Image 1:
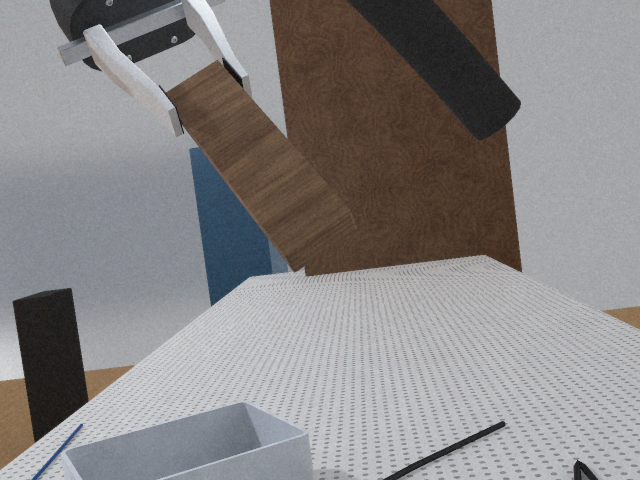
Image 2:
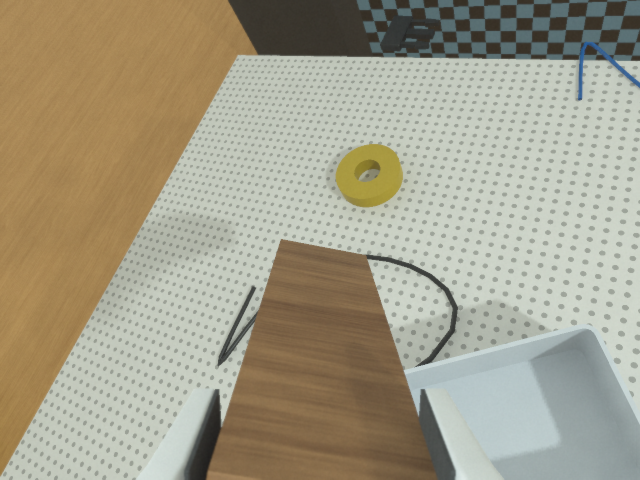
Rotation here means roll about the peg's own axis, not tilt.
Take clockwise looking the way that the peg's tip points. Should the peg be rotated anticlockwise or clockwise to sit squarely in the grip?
Anticlockwise
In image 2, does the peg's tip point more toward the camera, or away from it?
Away
